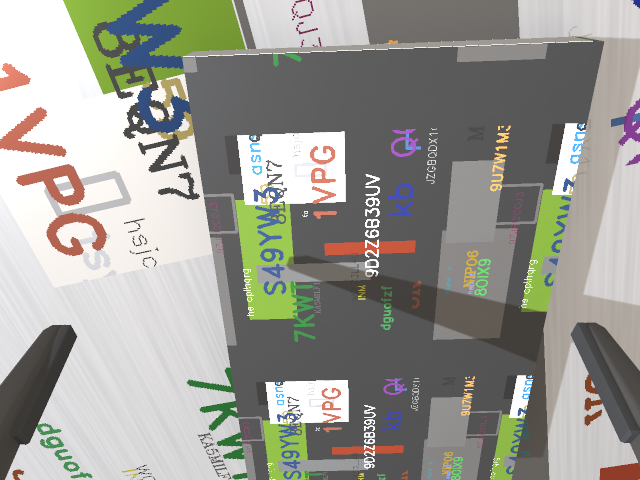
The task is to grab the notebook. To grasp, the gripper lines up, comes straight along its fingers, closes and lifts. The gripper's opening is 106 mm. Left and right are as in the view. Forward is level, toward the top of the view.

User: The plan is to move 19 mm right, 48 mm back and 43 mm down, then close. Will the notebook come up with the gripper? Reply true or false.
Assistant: true

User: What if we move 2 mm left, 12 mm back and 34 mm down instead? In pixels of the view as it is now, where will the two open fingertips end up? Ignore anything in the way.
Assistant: [128, 289] and [500, 288]
